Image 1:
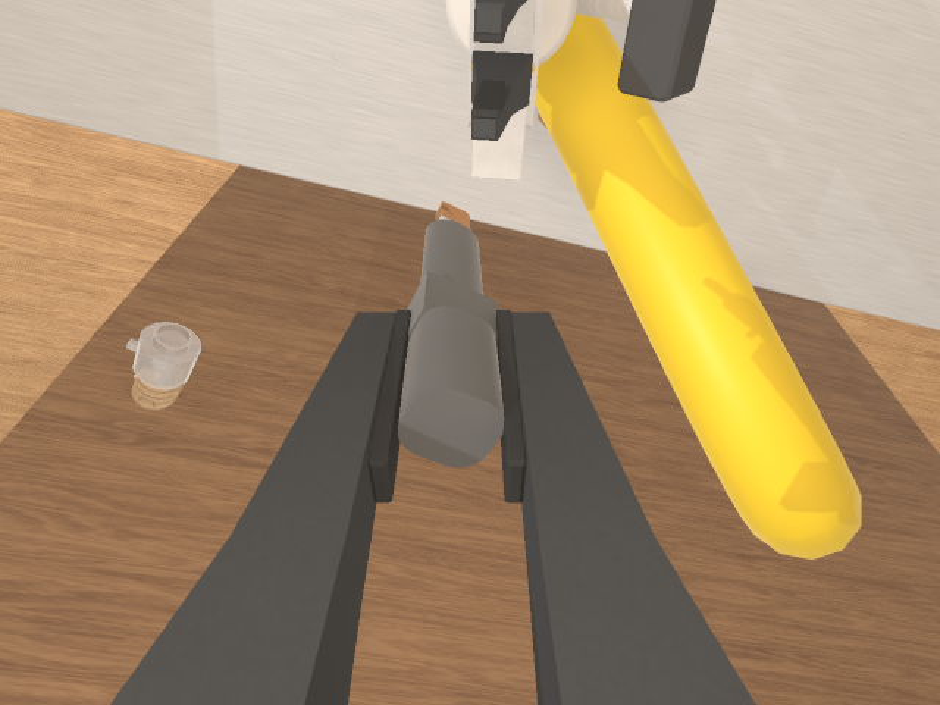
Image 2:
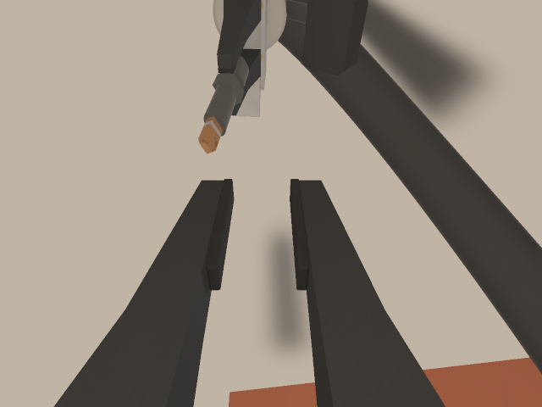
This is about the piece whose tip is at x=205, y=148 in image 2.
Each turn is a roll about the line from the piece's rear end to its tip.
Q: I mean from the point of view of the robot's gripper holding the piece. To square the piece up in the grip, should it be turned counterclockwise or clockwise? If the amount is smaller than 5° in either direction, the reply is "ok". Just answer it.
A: counterclockwise

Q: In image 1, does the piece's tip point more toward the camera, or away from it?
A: away

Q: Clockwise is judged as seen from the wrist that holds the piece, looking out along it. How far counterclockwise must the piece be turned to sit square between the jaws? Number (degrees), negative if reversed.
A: 27

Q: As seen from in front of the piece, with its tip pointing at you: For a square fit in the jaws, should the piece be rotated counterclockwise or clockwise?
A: clockwise
